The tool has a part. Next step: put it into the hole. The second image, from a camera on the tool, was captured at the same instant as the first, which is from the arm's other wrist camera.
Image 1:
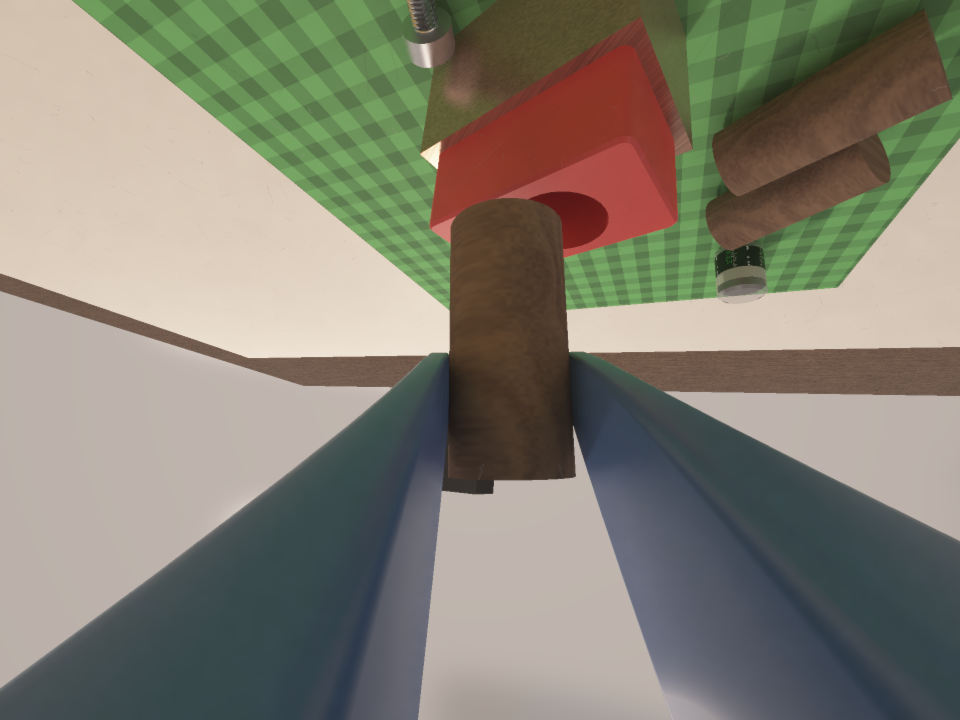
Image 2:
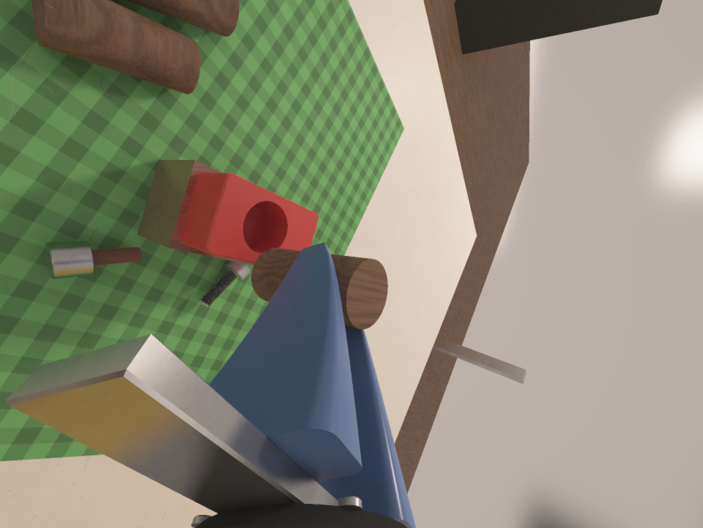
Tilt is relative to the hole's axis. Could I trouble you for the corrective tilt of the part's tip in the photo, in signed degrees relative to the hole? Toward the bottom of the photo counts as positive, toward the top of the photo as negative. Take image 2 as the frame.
-5.7°
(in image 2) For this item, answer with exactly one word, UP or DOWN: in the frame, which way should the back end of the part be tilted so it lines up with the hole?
DOWN
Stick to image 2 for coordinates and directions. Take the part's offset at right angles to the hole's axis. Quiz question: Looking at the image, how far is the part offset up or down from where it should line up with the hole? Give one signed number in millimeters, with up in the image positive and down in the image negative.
-25.4 mm
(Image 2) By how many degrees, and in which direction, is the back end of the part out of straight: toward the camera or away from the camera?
2.5°, toward the camera
